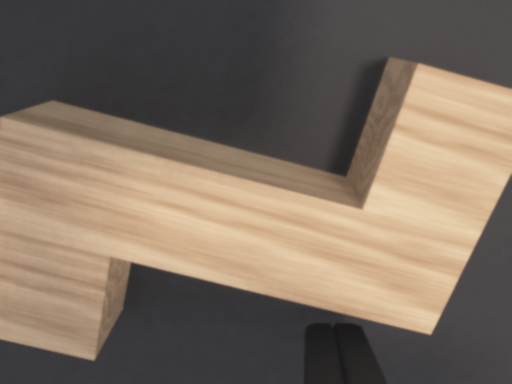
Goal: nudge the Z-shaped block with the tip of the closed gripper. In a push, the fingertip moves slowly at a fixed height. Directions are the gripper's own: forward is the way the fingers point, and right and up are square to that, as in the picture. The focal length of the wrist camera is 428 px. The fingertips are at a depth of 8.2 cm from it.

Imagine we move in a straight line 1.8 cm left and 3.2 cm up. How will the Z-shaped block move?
It slides, and turns counterclockwise by about 15° (seen from above).

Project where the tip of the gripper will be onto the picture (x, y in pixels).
(228, 178)

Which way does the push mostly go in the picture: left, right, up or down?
up

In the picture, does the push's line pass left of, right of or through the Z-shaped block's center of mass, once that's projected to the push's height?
Right of it
